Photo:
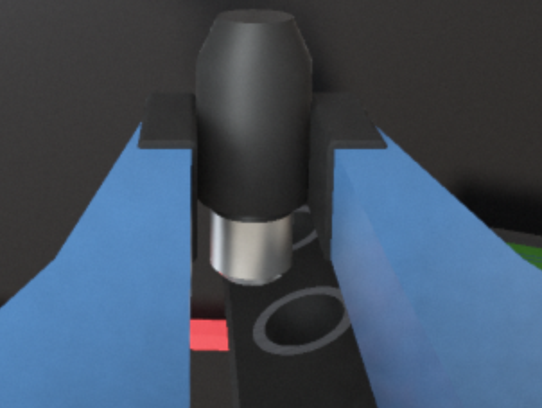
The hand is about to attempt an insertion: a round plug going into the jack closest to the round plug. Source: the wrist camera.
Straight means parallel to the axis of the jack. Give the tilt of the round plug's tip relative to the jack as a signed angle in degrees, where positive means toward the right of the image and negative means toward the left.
-20°
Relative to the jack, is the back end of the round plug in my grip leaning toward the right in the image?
Yes
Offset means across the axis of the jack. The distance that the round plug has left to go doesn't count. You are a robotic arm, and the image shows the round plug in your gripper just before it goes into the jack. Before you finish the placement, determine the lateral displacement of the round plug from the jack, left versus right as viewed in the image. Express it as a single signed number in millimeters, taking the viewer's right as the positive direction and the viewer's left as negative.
-5.7 mm
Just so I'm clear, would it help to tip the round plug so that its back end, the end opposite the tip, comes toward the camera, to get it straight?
Yes
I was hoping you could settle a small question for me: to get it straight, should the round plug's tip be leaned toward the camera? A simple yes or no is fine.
No
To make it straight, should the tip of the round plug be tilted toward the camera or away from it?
The tip should be tilted 2° away from the camera.
